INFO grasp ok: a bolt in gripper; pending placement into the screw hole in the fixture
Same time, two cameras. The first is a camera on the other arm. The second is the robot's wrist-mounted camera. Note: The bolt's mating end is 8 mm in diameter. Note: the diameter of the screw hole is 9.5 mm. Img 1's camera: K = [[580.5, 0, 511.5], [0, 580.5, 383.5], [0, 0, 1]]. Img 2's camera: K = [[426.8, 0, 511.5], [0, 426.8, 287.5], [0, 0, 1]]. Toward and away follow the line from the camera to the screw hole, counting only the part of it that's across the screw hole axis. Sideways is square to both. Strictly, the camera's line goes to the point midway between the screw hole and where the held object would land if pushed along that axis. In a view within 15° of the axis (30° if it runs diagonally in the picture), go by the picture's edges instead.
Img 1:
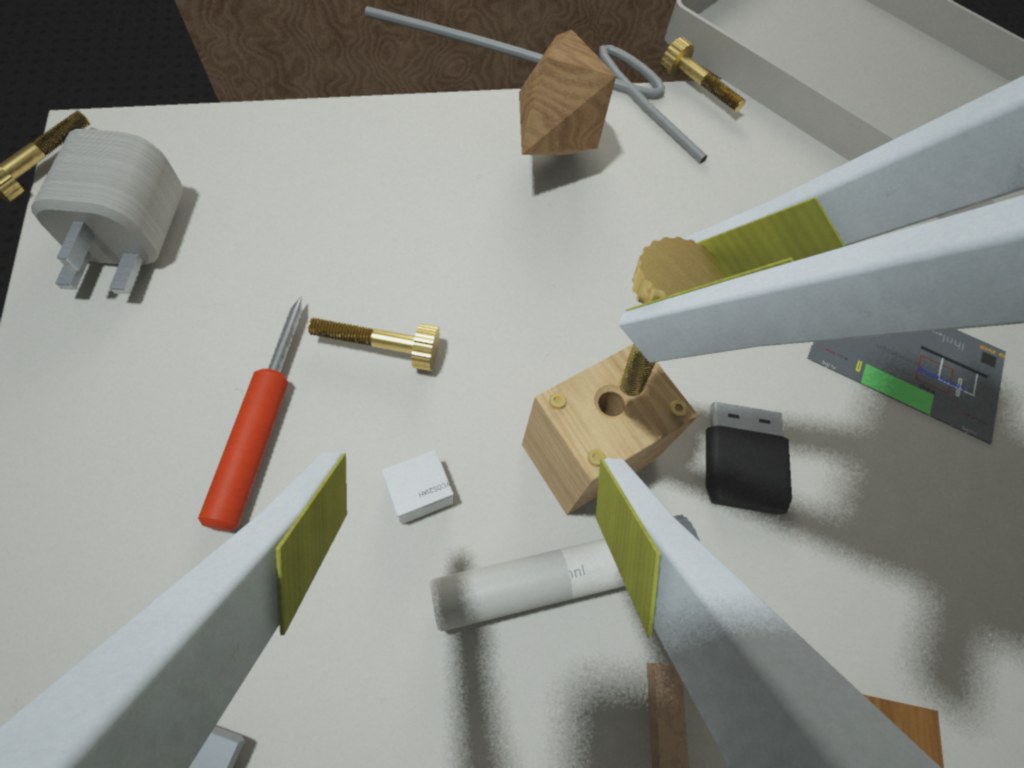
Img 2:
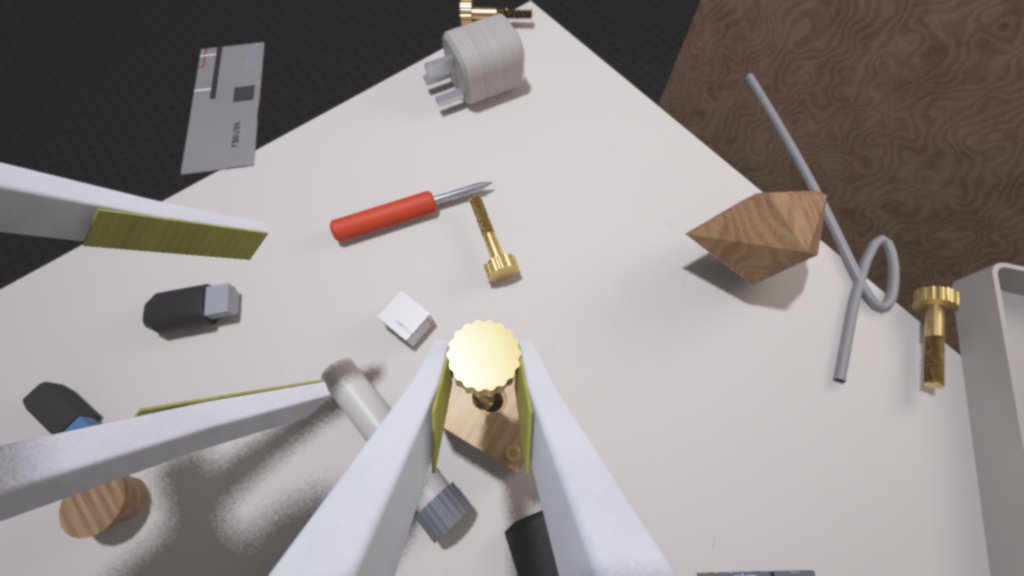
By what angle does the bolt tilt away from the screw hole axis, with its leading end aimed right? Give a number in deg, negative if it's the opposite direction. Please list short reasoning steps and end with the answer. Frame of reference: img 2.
Leading end at [482, 399]
50 mm back along its center line: [484, 358]
If it were straight, that would be at [470, 373]
The difference has a component of 13.4 px right
At about 3.76 px/mm, that's 13.4 / 3.76 = 3.6 mm
Its top leans asin(3.6 / 50) = 4° that way, so its leading end points left
Answer: -4
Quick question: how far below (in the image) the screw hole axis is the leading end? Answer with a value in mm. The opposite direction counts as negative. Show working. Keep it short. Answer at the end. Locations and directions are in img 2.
Leading end at [482, 399], screw hole at [491, 400]
Gap along the axis ≈ 19.5 mm
Pushed straight in, it lands at [486, 405]
Its miss has a component of 5.5 px down in the image
Scale that way ≈ 2.48 px/mm
Offset = 5.5 / 2.48 = 2.2 mm
Answer: 2.2
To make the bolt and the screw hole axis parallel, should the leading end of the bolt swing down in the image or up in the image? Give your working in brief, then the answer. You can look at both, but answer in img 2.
Leading end at [482, 399]
50 mm back along its center line: [484, 358]
If it were straight, that would be at [470, 373]
The difference has a component of 15.9 px up in the image
At about 3.75 px/mm, that's 15.9 / 3.75 = 4.2 mm
Its top leans asin(4.2 / 50) = 5° that way, so its leading end points down in the image
Answer: up
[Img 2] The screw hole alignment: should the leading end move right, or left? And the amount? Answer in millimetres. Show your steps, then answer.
Leading end at [482, 399], screw hole at [491, 400]
Gap along the axis ≈ 19.5 mm
Pushed straight in, it lands at [486, 405]
Its miss has a component of 5.6 px left
Scale that way ≈ 2.41 px/mm
Offset = 5.6 / 2.41 = 2.3 mm
Answer: right, 2.3 mm
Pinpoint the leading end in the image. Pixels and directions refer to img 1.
[631, 386]
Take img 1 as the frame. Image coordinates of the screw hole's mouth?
[612, 401]
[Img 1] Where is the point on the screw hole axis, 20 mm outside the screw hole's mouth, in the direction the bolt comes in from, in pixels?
[627, 376]
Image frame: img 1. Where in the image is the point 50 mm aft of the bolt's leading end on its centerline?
[676, 276]
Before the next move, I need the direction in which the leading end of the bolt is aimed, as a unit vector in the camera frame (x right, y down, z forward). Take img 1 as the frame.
[-0.04, 0.52, 0.86]
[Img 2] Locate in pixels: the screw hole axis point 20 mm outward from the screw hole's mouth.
[489, 393]
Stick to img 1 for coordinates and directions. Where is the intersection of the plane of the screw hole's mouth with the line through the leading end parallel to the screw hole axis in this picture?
[615, 410]
